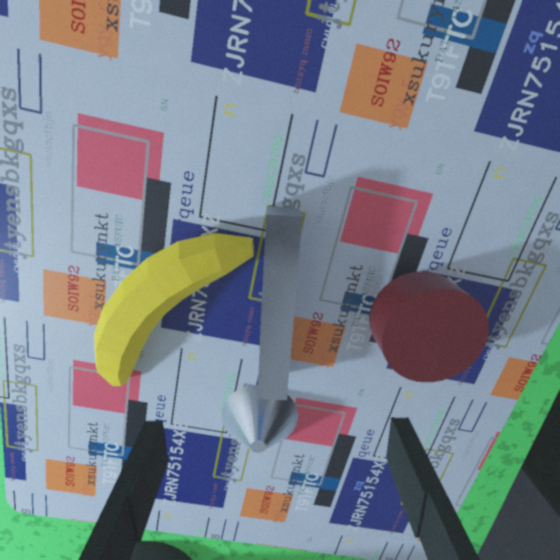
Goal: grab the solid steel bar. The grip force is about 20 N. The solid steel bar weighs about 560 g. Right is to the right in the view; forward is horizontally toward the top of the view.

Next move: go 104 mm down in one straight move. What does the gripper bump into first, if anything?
Nothing
